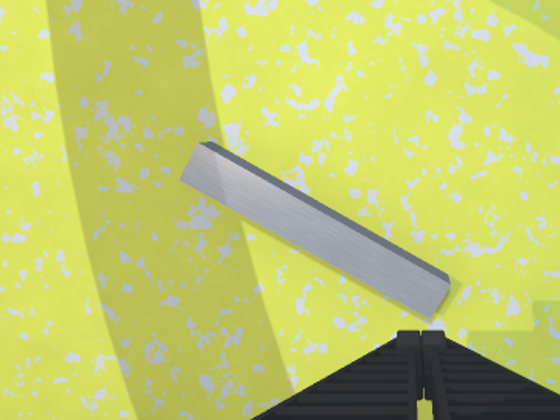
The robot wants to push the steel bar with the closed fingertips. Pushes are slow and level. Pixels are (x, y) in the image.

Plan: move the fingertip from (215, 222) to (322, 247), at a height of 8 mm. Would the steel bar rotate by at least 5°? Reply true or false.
false
